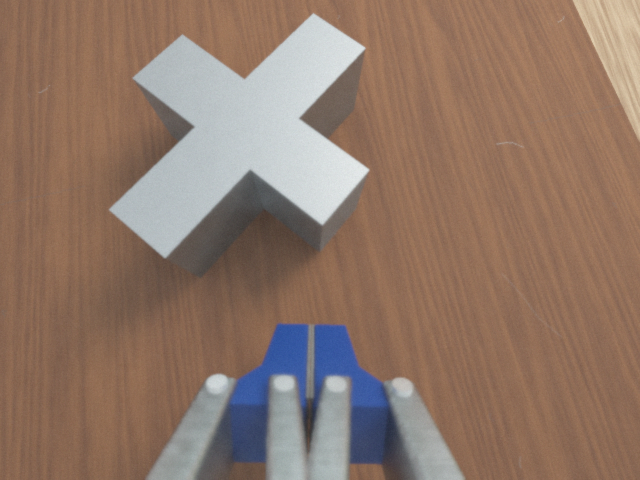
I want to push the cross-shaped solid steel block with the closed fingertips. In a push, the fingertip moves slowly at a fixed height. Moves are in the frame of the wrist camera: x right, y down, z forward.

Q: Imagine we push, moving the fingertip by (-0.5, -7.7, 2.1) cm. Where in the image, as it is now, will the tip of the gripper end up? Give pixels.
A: (299, 125)

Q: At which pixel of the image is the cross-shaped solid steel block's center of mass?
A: (255, 150)

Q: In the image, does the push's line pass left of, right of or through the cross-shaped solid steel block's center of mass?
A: Right of it

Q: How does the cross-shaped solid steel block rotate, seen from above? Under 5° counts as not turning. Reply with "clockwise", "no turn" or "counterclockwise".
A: counterclockwise
